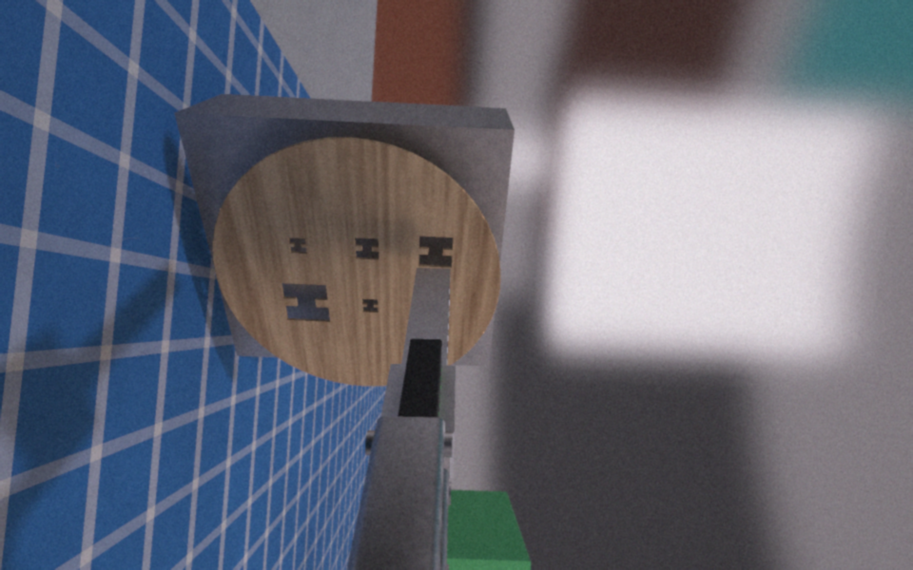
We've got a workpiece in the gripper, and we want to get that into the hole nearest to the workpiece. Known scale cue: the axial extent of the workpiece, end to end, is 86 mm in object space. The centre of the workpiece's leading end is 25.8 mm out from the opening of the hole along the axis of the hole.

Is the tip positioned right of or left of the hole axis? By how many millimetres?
1 mm right
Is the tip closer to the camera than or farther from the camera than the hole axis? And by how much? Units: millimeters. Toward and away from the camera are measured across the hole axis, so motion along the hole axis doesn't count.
1 mm farther
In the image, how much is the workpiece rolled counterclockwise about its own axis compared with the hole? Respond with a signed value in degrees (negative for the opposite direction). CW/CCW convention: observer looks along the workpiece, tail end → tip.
+1
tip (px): (433, 282)
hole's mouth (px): (435, 252)
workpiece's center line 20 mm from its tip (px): (430, 310)
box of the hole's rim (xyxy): [418, 236, 453, 267]
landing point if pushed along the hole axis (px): (436, 253)
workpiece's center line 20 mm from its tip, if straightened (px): (430, 309)
